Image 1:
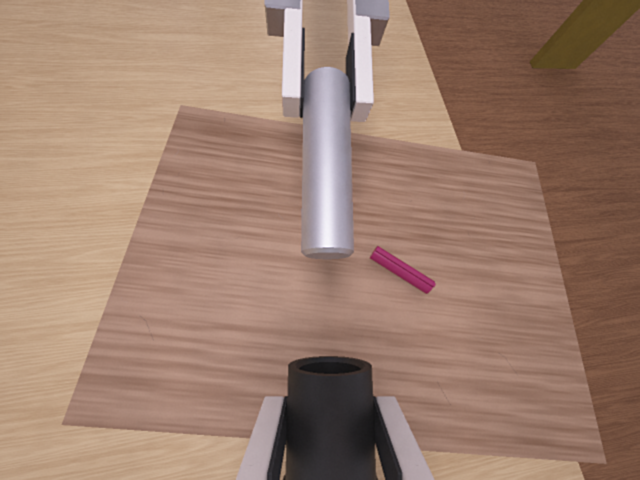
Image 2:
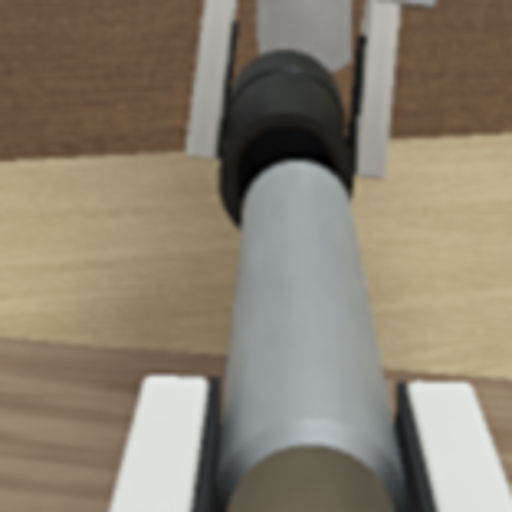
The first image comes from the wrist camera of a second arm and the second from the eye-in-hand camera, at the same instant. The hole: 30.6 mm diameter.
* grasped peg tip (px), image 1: (327, 256)
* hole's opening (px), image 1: (329, 364)
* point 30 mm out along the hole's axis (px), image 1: (329, 302)
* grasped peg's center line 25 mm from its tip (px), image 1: (327, 207)
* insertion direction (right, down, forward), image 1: [0.00, 0.98, -0.21]
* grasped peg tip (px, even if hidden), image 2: (297, 212)
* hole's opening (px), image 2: (285, 180)
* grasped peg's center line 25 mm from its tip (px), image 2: (299, 260)
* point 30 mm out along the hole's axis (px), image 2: (286, 222)
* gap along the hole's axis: 52 mm
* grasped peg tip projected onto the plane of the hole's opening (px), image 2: (294, 141)
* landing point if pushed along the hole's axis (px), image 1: (328, 370)
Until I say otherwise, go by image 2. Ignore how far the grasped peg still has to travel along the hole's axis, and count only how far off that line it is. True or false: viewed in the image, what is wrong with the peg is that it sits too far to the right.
True
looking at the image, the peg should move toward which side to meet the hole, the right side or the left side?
the left side
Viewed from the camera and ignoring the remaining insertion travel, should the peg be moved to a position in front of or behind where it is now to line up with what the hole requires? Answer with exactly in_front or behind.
behind
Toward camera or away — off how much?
12 mm toward the camera.
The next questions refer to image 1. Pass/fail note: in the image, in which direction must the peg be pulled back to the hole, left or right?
Right
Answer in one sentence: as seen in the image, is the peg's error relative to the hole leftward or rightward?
Its error is leftward.
